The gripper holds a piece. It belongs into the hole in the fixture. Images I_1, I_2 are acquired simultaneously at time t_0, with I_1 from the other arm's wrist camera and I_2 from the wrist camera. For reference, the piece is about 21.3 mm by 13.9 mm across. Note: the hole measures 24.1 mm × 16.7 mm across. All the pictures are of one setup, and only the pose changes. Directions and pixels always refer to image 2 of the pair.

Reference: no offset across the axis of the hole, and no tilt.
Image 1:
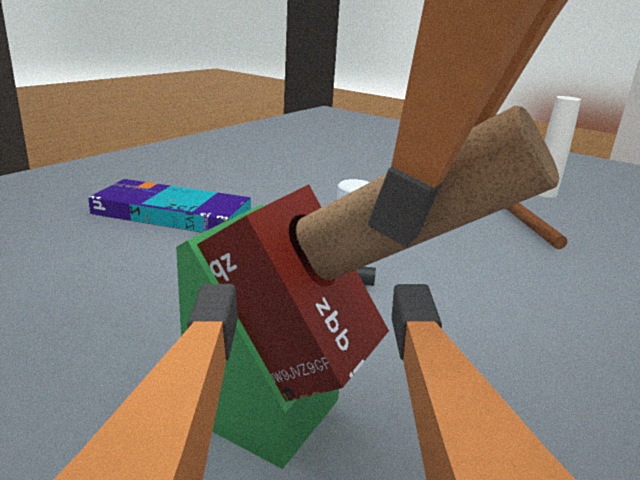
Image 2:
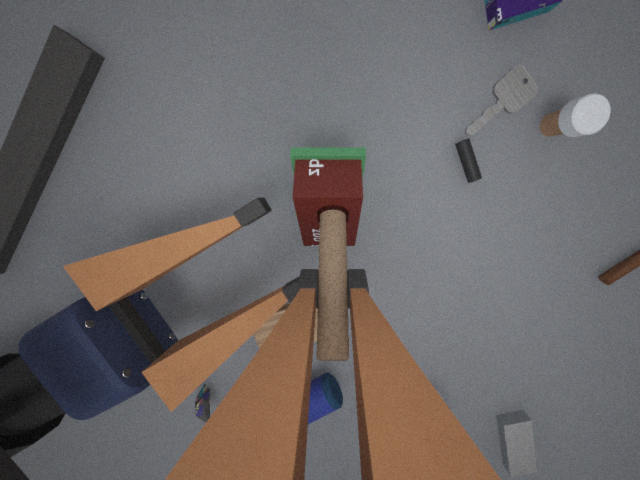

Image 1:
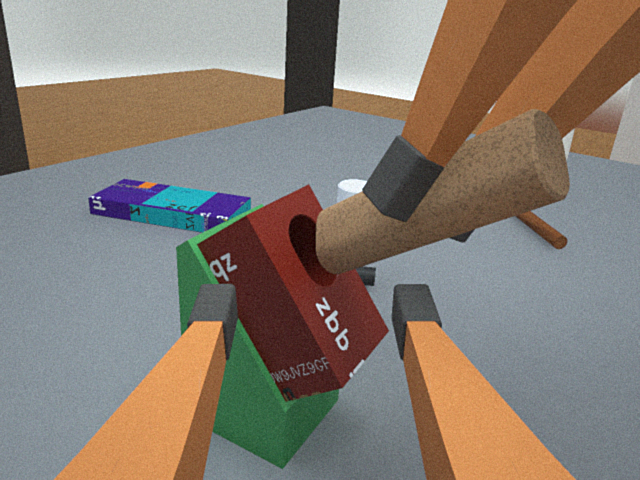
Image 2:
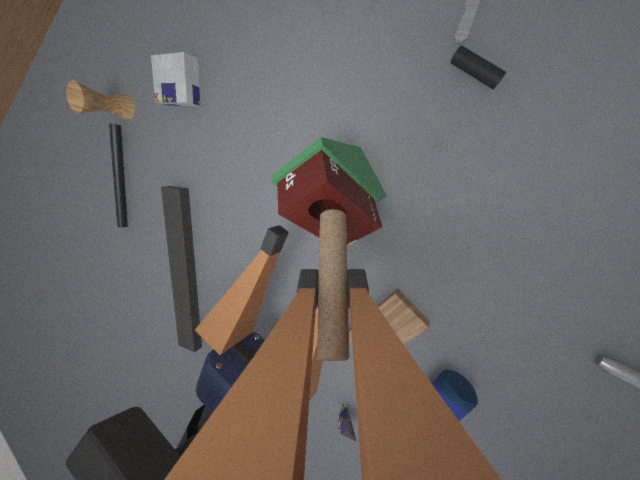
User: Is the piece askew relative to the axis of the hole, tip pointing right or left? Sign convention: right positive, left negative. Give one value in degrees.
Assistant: +8
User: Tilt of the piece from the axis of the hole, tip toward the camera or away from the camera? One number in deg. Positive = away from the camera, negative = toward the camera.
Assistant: -7
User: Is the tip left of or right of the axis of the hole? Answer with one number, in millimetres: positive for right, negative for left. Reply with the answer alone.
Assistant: +2
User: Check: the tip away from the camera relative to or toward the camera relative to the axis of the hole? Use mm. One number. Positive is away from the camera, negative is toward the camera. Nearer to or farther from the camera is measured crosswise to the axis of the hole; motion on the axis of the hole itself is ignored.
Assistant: -1
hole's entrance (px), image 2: (327, 212)
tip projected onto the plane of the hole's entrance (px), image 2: (331, 210)
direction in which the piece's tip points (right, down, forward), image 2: [0.00, -0.90, 0.43]

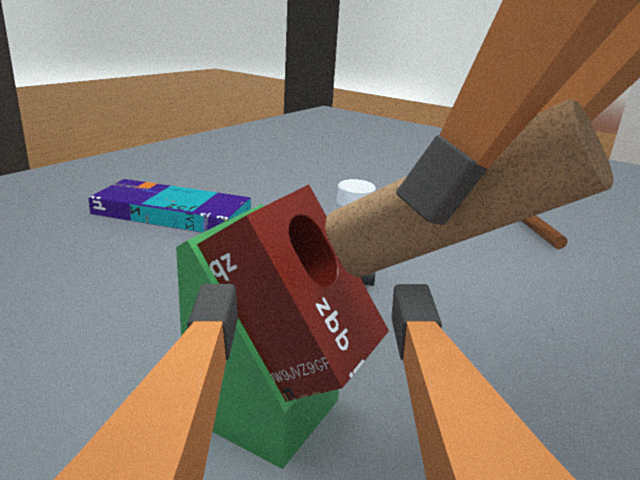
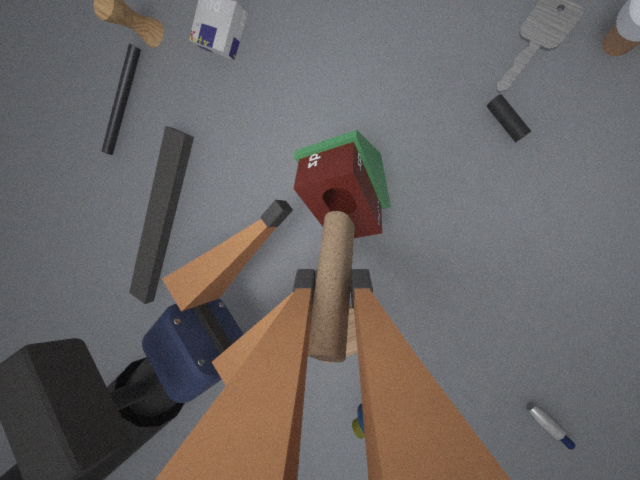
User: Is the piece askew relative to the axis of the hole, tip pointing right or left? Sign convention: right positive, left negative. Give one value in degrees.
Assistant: +2
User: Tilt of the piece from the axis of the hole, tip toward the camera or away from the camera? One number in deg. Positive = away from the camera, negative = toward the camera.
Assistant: -2
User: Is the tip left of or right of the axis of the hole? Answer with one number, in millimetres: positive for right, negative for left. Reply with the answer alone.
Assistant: +1
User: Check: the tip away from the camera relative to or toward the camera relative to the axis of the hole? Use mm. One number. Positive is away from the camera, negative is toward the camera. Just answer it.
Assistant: +2
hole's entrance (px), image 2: (340, 202)
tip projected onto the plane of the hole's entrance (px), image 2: (341, 205)
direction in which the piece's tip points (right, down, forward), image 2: [0.10, -0.86, 0.50]

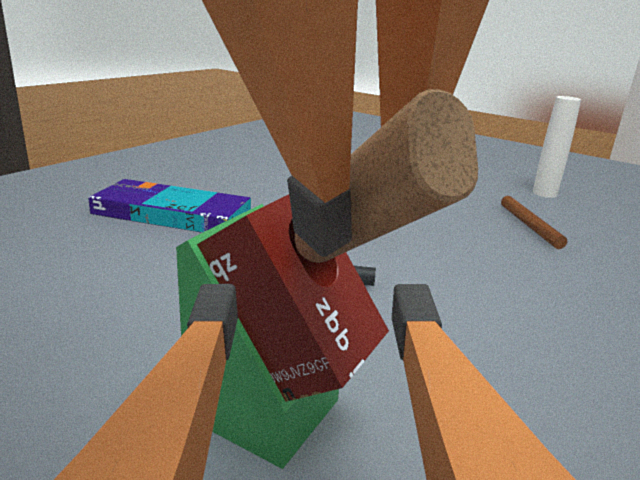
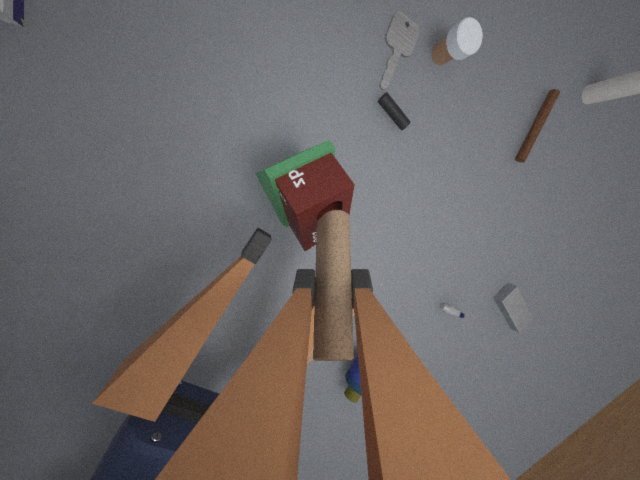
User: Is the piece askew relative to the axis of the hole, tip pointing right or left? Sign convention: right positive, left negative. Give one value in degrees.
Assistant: +29
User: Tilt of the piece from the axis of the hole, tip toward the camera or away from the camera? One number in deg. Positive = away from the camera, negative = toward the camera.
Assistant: +14
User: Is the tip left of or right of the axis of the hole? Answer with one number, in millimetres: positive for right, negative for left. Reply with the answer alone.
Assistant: 0
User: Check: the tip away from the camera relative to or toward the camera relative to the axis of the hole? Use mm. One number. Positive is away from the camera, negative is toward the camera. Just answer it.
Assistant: -6
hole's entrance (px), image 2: (329, 214)
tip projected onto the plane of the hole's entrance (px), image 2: (327, 210)
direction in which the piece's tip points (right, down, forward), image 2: [0.00, -0.90, 0.43]

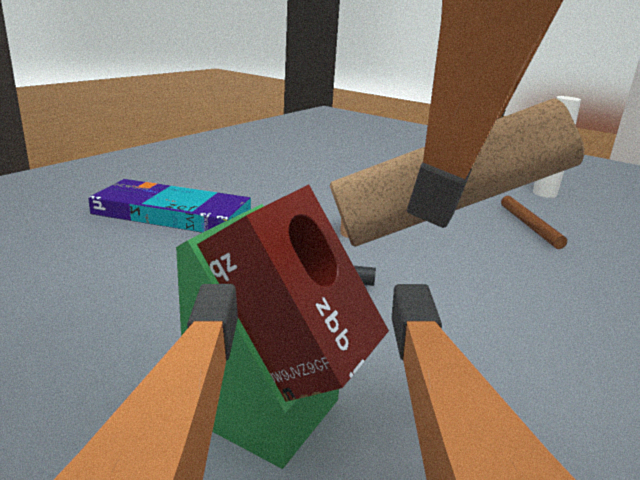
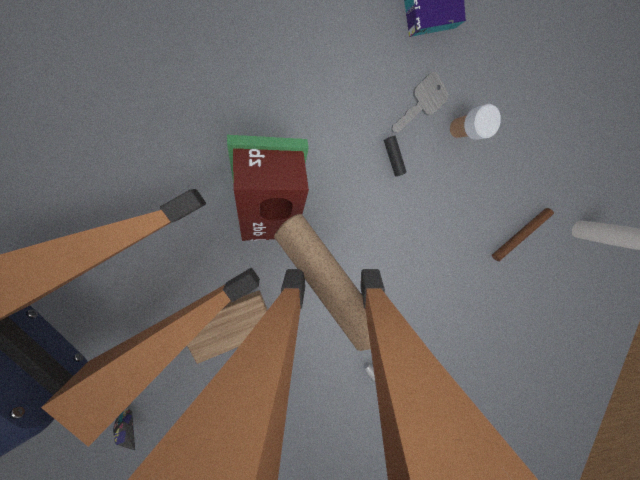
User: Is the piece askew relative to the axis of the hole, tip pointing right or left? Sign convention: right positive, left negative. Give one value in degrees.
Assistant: -30
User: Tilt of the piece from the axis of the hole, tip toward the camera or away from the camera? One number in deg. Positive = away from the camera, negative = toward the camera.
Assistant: -13
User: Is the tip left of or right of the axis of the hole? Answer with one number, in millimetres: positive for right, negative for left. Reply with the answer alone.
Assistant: +5
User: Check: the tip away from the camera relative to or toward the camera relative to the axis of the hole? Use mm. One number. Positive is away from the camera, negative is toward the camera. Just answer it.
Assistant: -5
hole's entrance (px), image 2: (276, 210)
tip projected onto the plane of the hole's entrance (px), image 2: (285, 204)
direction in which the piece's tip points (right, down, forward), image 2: [-0.60, -0.80, 0.05]
